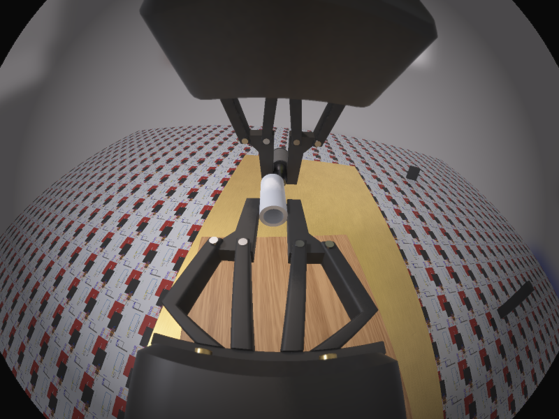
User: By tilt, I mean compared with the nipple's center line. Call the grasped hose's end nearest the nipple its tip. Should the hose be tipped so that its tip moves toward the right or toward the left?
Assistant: Its tip should move toward the right.
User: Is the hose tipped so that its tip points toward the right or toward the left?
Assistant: Its tip points toward the left.
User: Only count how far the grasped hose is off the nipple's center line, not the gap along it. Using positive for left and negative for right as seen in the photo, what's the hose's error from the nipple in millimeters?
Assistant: +5.6 mm
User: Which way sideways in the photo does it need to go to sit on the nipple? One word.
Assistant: right
